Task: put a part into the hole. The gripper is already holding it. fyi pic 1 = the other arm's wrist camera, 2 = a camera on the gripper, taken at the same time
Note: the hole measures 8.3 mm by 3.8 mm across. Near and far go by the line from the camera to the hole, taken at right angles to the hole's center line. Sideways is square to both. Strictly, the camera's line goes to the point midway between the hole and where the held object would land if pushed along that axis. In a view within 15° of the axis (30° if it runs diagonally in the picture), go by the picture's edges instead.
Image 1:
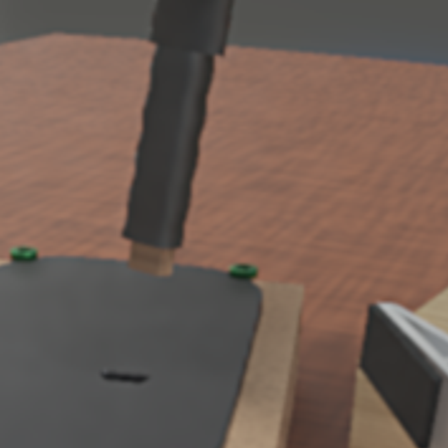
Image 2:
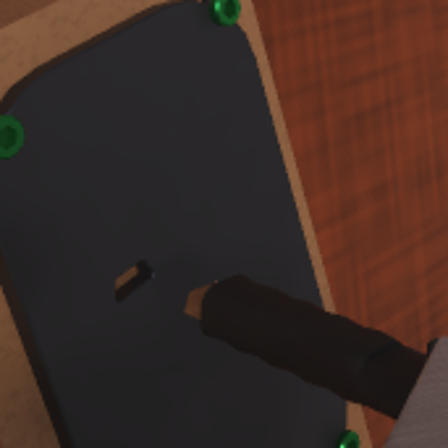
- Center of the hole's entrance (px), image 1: (124,377)
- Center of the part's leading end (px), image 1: (146,270)
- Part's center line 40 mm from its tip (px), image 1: (188,30)
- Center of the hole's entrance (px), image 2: (133,279)
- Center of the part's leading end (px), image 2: (203,295)
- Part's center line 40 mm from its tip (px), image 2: (400,381)
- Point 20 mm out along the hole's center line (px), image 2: (222,295)
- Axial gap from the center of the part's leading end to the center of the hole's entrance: 20.2 mm
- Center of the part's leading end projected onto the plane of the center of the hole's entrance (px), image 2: (113,279)
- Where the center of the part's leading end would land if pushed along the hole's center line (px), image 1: (142,384)
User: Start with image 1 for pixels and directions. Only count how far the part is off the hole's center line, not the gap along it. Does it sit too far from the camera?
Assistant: No.
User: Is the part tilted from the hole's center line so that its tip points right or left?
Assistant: Left
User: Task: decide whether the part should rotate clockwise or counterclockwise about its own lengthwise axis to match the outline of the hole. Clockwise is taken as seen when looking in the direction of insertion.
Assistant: Counterclockwise
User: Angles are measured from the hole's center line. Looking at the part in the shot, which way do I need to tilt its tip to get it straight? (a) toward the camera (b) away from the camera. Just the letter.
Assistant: b
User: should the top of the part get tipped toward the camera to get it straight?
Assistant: yes
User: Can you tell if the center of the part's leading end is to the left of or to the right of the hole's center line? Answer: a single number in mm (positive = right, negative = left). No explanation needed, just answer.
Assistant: 3.2
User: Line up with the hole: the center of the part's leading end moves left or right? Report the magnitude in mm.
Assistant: Left, 3.2 mm
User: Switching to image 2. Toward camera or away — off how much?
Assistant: 4.4 mm toward the camera.
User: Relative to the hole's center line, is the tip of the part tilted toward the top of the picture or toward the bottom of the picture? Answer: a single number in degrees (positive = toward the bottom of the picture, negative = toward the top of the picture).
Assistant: -9
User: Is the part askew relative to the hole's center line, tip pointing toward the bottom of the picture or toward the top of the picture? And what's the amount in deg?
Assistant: Up, 9°
